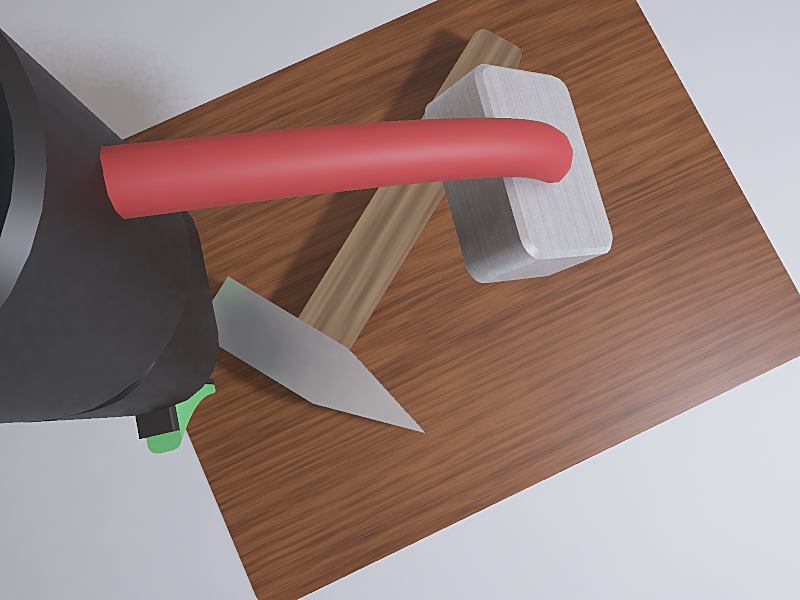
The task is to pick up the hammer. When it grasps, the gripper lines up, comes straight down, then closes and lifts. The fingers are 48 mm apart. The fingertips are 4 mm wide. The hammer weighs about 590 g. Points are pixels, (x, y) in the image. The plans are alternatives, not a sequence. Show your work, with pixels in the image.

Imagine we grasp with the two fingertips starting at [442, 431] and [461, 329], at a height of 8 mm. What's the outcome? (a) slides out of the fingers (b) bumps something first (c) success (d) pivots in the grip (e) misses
Way in: clear.
Between the pads: nothing. They close 8 mm to the side of it.
Answer: e

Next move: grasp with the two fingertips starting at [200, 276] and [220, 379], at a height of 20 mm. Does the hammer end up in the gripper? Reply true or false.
Way in: clear.
The fingers overlap it by 9 mm from their tips.
They meet a corner or a slope.
That's too steep for friction to hold.
Answer: false
